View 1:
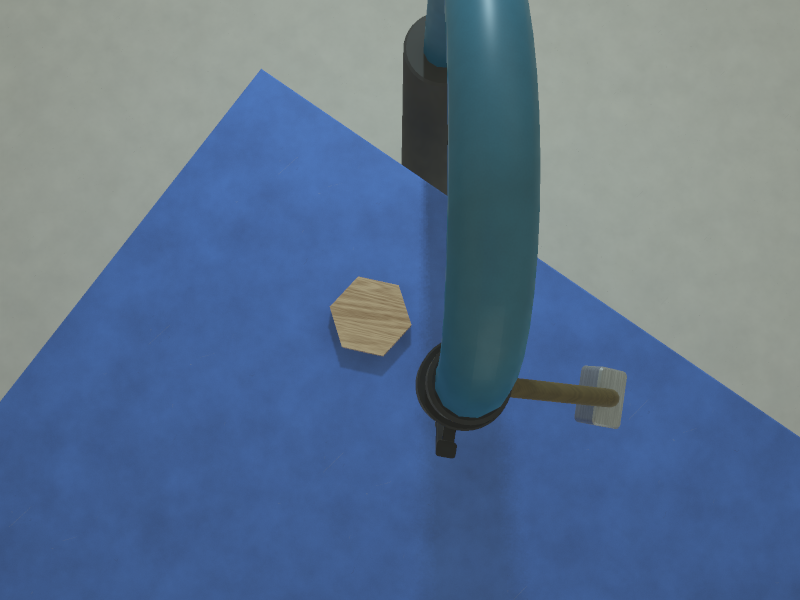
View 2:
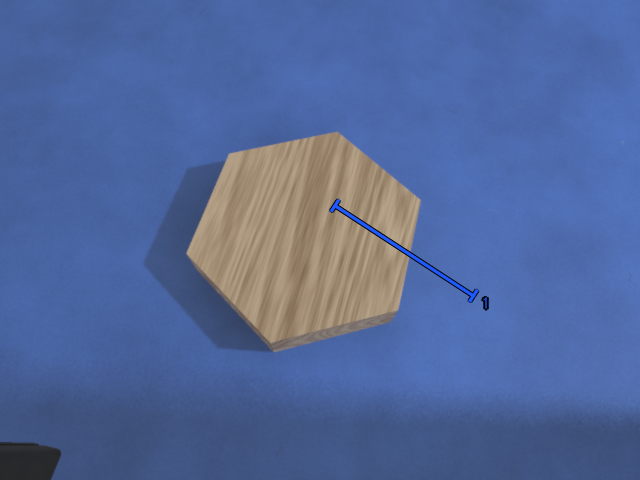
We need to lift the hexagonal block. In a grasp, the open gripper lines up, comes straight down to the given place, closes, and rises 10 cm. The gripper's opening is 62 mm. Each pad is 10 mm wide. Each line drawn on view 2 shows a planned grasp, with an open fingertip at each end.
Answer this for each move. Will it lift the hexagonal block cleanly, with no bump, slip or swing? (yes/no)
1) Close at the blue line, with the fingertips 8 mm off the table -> no
